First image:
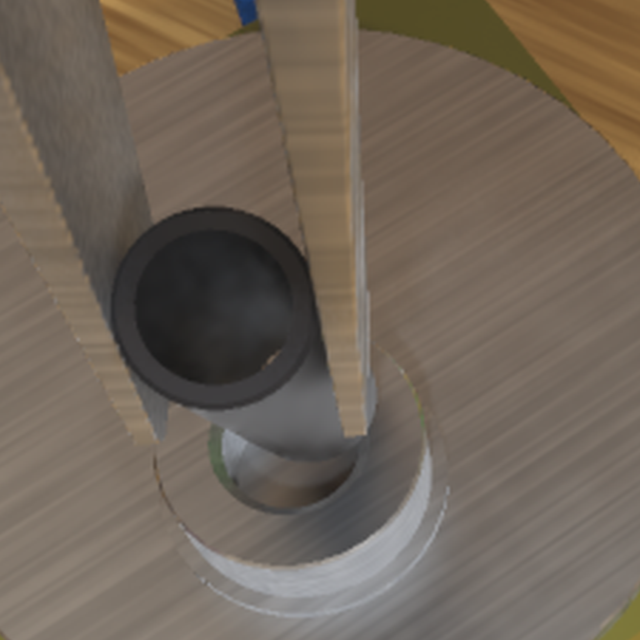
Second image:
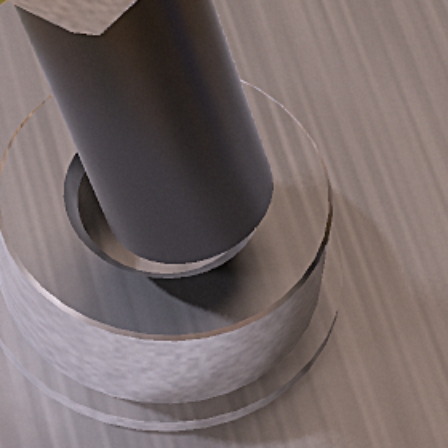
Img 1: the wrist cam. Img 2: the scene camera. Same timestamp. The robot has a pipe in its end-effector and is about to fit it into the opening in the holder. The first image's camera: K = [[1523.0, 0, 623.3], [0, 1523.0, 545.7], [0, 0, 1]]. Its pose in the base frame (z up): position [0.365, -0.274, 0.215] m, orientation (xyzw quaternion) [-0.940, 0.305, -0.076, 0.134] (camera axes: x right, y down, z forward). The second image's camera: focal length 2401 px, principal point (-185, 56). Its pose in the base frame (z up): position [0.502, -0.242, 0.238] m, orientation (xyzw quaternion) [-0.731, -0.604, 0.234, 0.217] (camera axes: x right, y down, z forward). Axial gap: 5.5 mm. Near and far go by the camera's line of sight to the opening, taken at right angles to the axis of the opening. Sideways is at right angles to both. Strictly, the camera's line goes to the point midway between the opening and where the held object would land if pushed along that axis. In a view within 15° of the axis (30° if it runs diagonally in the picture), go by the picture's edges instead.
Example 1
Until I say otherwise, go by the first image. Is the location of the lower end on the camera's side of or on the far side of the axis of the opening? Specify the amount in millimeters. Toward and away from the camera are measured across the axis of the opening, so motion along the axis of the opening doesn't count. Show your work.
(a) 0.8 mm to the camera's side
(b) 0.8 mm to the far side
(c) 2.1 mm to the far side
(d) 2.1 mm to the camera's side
The first image: lower end at (307, 394), opening at (289, 439)
The second image: lower end at (188, 194), opening at (162, 193)
Let g be the gap along the axis, d the offset away from the first image's camera, and s the offset to the right in the first image
s ≈ 3.7 mm
In the first image it looks 4.0 mm out along the axis: 0.39 g + 0.92 d - 0.02 s = 4.0
In the second image it looks 0.0 mm out along the axis: 0.55 g + 0.05 d - 0.83 s = 0.0
Solving: g = 5.4 mm, d = 2.1 mm
So: c

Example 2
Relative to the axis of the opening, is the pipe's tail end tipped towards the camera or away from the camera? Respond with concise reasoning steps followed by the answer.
Lower end at (307, 394)
50 mm back along its center line: (233, 325)
If it were straight, that would be at (224, 157)
The difference has a component of 148.5 px towards the camera
At about 10.9 px/mm, that's 148.5 / 10.9 = 13.6 mm
Its tail end leans asin(13.6 / 50) = 16° that way, so its lower end points away from the camera
So: Towards
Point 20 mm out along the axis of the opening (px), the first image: (261, 369)
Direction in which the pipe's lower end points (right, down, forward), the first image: [-0.09, 0.01, 1.00]
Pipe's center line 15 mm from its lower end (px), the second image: (148, 90)
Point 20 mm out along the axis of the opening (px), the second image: (171, 67)
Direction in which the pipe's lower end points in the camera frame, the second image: [0.34, 0.65, 0.68]
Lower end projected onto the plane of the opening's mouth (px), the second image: (186, 227)
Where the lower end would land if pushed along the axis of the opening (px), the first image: (314, 413)
